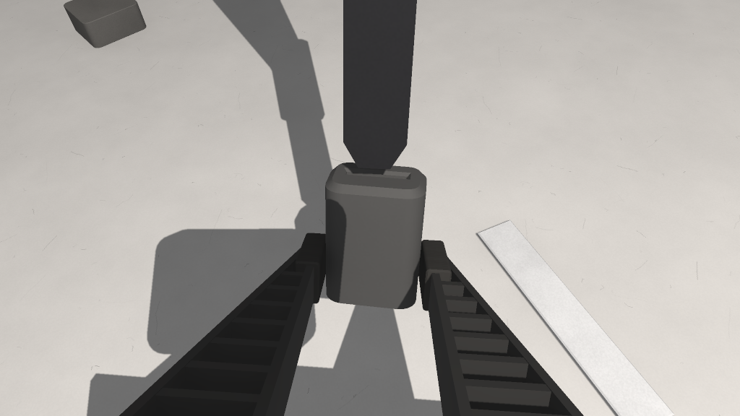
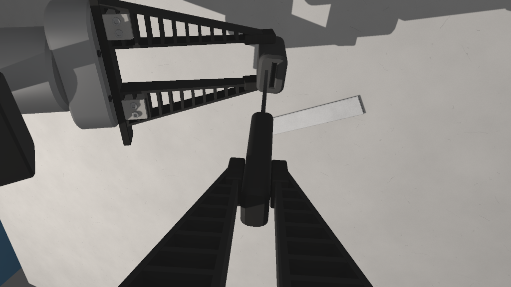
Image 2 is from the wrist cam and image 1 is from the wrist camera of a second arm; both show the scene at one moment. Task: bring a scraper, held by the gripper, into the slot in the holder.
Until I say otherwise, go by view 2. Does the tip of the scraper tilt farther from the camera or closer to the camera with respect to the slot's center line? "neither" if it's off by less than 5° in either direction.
neither
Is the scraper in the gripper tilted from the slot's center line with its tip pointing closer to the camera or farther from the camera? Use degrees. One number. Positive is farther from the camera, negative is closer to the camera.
1
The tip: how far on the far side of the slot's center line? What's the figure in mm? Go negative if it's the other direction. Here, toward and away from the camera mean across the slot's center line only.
-1.2
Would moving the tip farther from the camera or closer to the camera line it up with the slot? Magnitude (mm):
1.2 mm farther
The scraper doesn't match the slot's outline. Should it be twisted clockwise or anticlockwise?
clockwise
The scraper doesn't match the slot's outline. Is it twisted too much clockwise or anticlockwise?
anticlockwise
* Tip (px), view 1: [374, 167]
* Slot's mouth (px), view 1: [376, 173]
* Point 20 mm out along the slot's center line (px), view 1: [379, 108]
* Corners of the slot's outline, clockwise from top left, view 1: [346, 169], [407, 173], [407, 177], [345, 173]
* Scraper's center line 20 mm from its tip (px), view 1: [376, 100]
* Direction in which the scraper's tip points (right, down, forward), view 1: [-0.02, 0.85, 0.52]
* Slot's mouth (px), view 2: [273, 75]
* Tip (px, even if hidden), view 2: [266, 77]
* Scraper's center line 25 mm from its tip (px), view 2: [264, 93]
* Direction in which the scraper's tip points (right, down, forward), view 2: [0.07, -0.57, 0.82]
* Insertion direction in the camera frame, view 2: [0.02, -0.58, 0.81]
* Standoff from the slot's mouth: 4.1 mm
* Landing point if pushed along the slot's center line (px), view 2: [266, 74]
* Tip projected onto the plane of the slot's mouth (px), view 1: [373, 180]
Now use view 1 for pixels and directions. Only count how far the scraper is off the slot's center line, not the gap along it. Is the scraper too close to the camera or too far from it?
Too close
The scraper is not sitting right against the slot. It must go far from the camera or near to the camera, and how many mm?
Far from the camera, by 5.2 mm.
